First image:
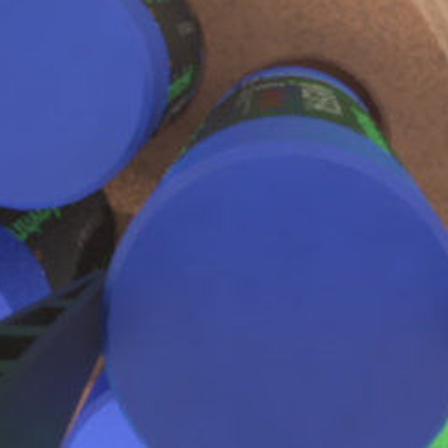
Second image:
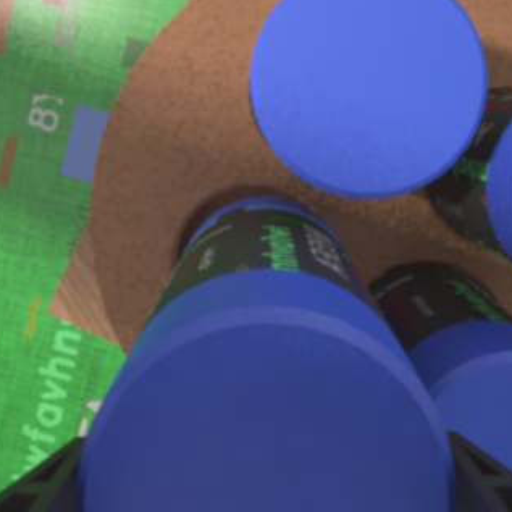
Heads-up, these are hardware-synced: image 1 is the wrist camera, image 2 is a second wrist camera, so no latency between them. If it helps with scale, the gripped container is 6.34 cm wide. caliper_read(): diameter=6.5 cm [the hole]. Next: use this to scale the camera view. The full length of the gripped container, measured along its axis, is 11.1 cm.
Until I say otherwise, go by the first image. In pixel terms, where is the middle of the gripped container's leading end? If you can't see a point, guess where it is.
(289, 155)
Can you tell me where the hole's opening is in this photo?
(301, 143)
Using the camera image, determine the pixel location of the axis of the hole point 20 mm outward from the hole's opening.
(302, 157)
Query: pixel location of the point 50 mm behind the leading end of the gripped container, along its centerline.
(288, 204)
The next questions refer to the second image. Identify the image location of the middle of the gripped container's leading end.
(265, 279)
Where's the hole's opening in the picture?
(253, 264)
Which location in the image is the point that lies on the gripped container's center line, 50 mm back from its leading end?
(265, 337)
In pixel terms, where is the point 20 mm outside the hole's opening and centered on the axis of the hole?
(252, 280)
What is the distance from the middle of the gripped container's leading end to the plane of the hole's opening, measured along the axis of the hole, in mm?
18.7 mm
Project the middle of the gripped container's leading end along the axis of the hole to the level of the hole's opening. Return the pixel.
(265, 264)
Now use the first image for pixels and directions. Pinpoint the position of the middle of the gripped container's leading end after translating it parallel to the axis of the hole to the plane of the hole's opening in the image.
(289, 142)
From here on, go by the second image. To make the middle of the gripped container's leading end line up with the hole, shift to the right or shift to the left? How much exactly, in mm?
Left, 4.8 mm
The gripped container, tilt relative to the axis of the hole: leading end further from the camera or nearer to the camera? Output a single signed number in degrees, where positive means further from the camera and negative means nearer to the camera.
-0.3
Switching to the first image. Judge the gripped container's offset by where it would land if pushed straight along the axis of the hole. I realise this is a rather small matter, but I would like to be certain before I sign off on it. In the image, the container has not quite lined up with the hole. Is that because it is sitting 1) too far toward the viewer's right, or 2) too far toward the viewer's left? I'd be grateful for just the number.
2
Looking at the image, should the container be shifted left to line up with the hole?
No
